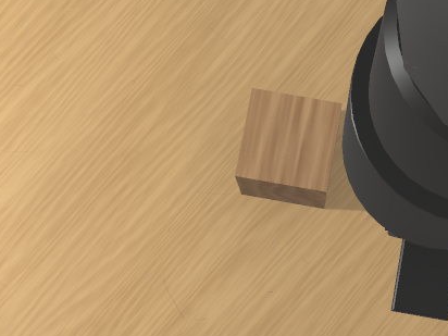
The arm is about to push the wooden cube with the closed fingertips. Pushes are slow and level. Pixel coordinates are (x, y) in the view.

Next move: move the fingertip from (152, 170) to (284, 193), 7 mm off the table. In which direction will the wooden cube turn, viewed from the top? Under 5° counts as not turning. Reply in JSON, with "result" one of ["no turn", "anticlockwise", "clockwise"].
{"result": "anticlockwise"}
